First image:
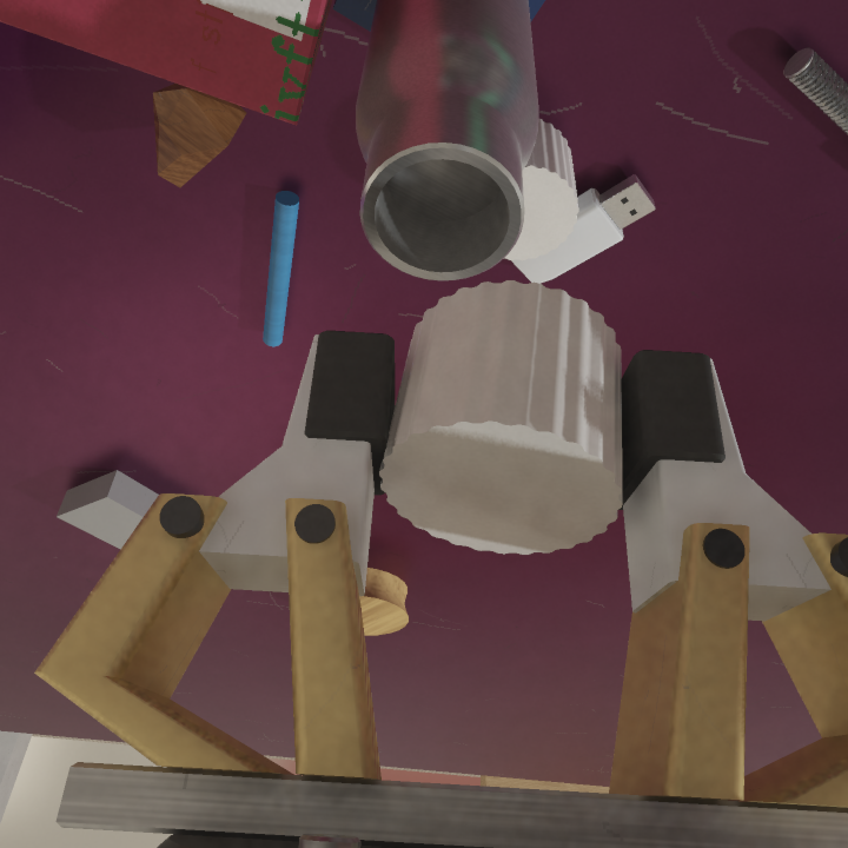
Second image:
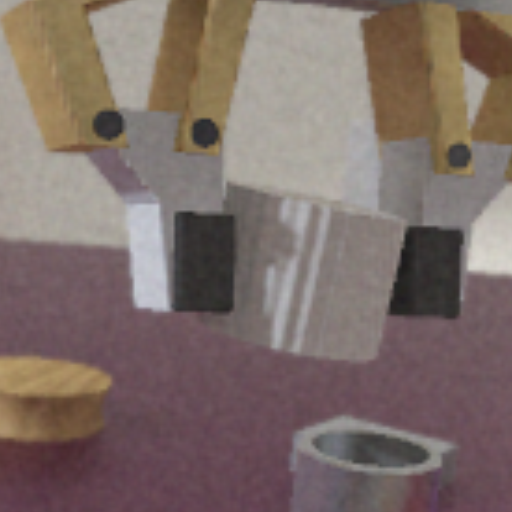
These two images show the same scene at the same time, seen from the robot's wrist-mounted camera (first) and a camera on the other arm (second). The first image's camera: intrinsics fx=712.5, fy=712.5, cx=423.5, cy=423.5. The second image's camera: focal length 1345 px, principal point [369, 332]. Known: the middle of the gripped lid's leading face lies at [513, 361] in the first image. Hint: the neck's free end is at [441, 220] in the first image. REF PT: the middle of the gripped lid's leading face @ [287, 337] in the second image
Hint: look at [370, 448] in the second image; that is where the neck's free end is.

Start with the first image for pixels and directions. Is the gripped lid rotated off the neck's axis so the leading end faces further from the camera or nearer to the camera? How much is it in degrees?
further, 1 deg

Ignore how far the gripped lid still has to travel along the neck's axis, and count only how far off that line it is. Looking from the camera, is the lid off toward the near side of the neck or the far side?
Far side

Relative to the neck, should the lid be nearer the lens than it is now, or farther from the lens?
Nearer

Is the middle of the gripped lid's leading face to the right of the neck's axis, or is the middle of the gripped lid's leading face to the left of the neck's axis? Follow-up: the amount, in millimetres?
right, 11 mm
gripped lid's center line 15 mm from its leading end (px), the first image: [504, 441]
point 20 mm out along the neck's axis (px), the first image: [436, 313]
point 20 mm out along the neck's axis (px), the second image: [384, 333]
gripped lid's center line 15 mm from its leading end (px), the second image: [306, 251]
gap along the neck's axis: 16 mm
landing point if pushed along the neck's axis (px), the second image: [277, 429]
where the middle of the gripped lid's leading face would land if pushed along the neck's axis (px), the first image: [510, 286]
